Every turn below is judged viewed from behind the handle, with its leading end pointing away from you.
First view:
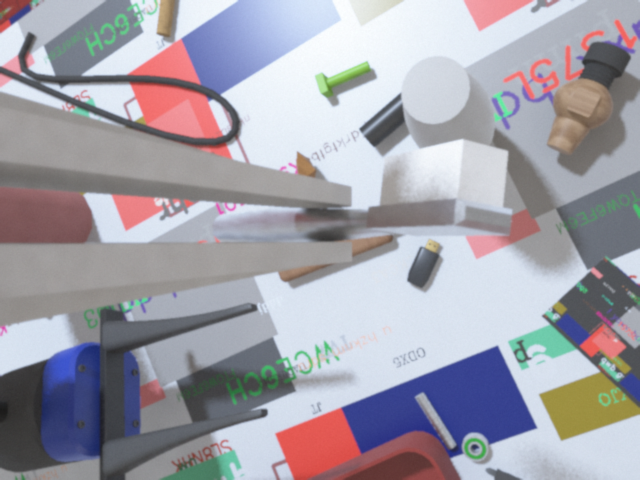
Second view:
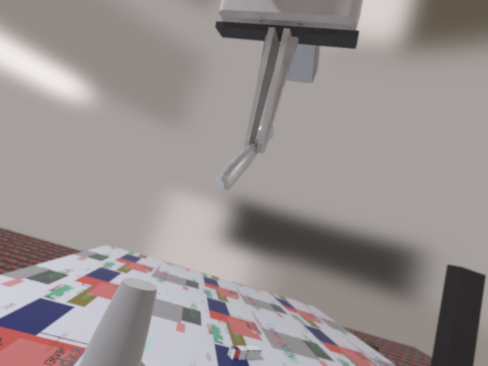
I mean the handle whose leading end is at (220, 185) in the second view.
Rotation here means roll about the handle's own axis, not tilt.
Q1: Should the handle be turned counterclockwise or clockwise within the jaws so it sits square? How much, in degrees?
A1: 7.2° counterclockwise
